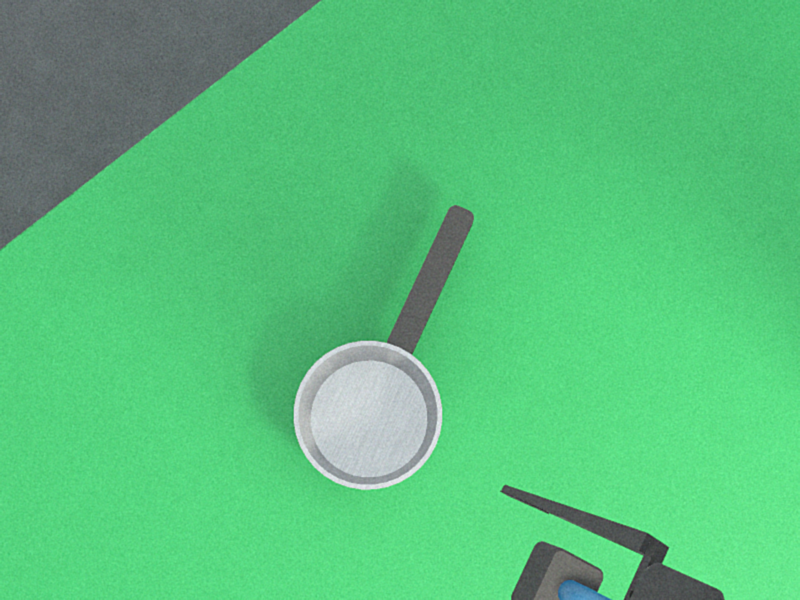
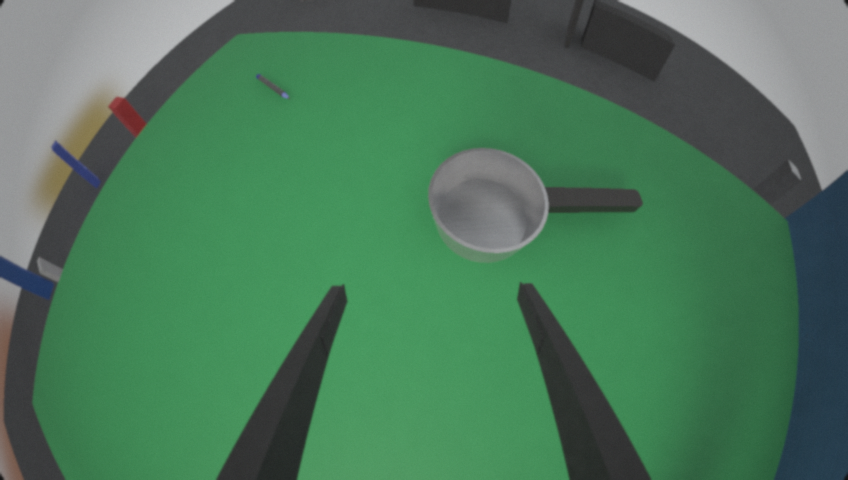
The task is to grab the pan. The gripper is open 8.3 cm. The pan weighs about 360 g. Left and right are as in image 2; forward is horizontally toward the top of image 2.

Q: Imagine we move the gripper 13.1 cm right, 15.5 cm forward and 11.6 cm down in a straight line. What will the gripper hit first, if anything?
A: The pan
